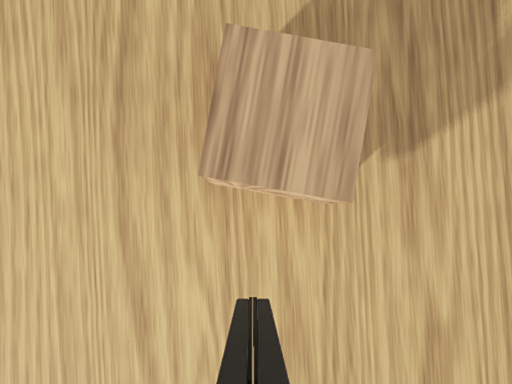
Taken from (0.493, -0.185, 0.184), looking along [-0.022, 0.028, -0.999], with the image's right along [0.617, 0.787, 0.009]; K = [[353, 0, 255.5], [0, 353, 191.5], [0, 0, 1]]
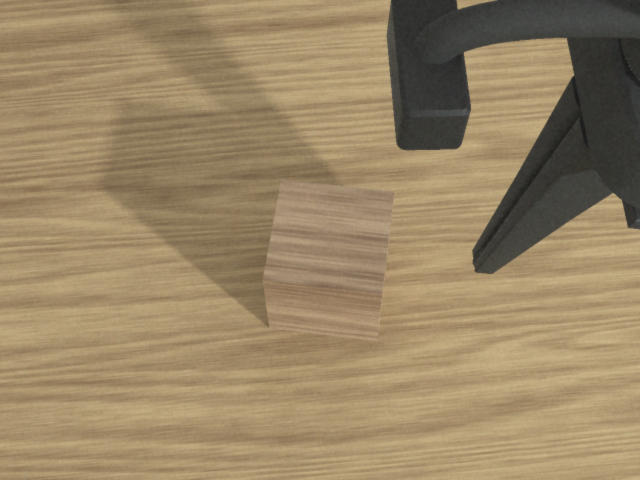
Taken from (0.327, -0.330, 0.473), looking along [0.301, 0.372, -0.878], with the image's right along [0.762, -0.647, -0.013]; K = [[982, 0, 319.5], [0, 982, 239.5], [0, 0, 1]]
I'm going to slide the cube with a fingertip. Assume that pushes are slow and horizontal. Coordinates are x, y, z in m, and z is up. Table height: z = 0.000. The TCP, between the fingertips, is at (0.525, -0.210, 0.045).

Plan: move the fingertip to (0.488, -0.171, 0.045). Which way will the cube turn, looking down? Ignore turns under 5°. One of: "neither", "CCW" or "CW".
neither
